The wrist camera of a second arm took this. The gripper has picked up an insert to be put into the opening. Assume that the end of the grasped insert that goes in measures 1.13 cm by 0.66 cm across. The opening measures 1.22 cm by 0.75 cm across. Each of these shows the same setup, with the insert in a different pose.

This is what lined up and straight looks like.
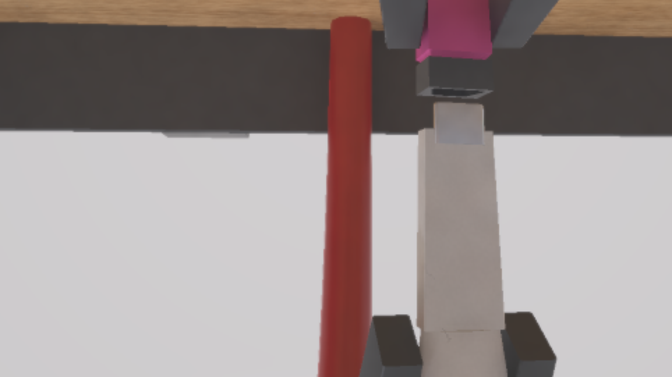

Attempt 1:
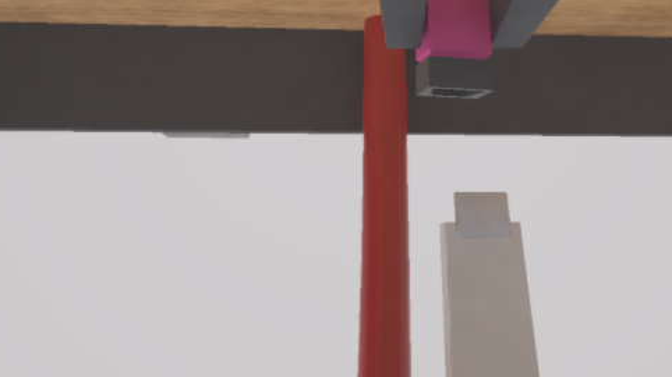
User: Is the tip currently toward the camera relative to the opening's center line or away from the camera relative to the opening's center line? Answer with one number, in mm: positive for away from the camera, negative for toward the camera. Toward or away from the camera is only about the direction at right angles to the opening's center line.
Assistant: -2.0

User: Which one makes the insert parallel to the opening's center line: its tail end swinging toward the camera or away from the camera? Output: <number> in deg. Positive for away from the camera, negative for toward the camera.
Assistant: 7
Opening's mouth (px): (454, 92)

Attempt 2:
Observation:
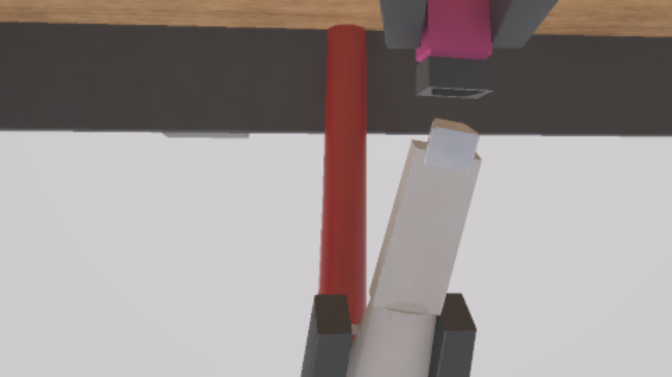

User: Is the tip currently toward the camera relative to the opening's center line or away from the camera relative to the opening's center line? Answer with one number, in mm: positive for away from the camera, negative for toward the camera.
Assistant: 2.4

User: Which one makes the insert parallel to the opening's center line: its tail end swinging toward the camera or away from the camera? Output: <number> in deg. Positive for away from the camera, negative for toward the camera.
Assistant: -25
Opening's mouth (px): (454, 92)

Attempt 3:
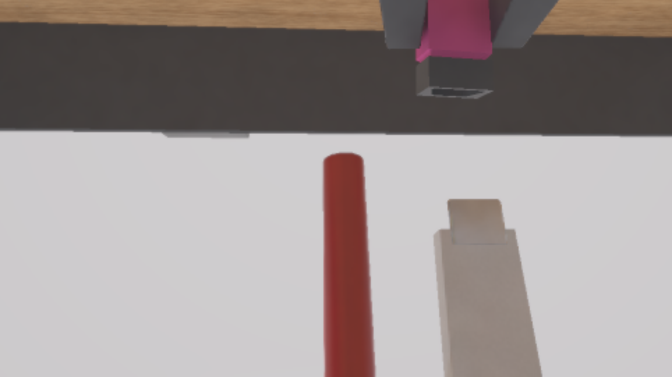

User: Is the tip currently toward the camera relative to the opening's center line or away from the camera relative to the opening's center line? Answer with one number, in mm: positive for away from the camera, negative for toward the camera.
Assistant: -3.7

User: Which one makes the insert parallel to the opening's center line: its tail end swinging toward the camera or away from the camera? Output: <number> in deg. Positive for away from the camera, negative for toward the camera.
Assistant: 15
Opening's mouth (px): (454, 92)

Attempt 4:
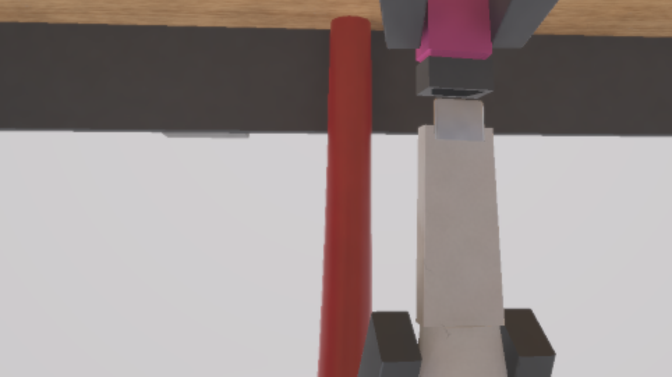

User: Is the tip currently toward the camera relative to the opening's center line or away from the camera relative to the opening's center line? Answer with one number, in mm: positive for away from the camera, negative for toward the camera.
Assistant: 0.0

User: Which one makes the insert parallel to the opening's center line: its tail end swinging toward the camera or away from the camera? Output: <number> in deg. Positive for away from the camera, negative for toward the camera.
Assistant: 0
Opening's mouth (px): (454, 92)

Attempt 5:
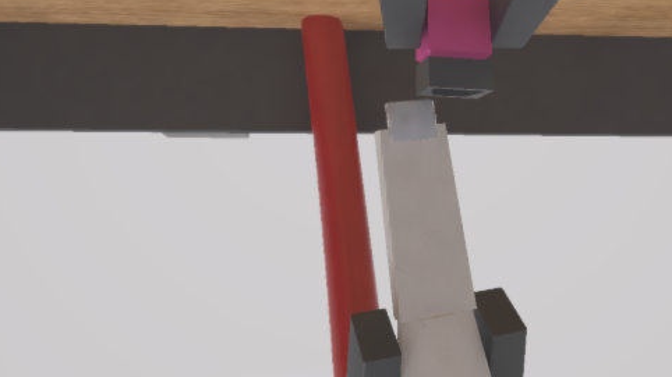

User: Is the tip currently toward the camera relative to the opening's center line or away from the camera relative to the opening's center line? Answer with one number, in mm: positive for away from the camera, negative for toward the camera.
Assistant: 3.4

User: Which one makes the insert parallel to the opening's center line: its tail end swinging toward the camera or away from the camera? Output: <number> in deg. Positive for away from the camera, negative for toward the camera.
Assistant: -3
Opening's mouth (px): (454, 92)

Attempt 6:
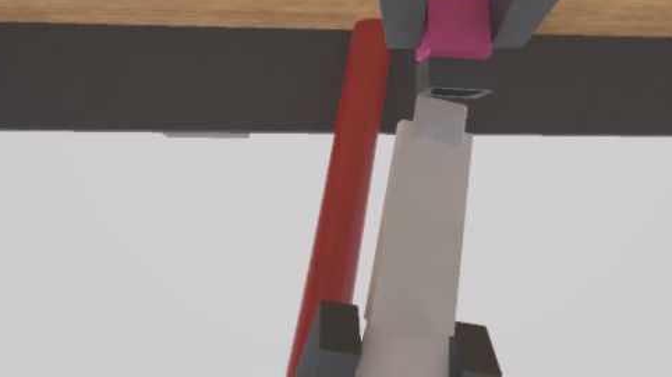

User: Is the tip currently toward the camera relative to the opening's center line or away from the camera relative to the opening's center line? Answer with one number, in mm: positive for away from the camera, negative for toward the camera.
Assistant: -2.8

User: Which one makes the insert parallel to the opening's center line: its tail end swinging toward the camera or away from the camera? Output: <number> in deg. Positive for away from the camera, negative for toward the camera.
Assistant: 4
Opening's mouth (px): (454, 92)

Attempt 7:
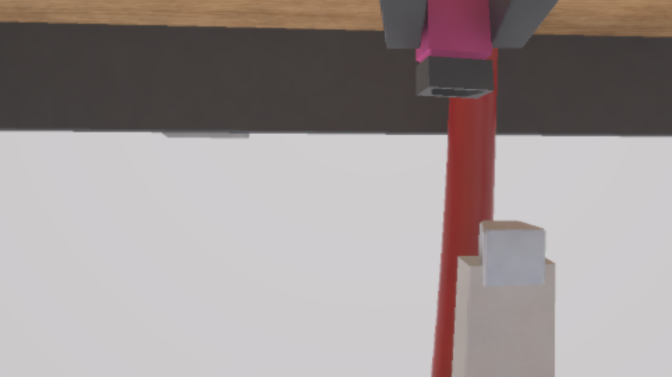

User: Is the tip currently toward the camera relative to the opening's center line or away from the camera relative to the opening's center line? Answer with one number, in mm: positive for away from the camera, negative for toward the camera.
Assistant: -23.0

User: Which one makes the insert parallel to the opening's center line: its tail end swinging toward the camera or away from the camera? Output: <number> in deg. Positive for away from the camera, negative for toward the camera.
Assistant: -12
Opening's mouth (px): (454, 92)
